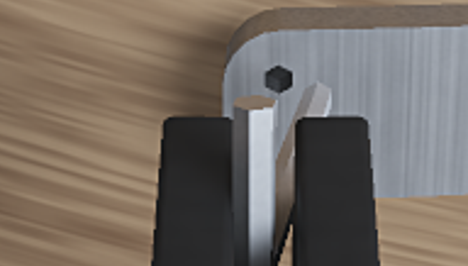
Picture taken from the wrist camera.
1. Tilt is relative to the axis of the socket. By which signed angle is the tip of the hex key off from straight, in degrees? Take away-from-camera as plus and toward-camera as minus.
+6°
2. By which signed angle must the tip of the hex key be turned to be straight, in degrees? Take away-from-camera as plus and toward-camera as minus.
-6°
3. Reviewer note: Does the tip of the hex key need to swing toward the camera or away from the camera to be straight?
The tip needs to swing 6° toward the camera.
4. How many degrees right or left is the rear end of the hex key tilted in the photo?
9° left.
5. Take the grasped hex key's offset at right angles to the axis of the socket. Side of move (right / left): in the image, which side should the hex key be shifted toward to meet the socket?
Left
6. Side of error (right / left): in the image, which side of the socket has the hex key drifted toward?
Right
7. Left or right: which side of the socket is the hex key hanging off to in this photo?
right
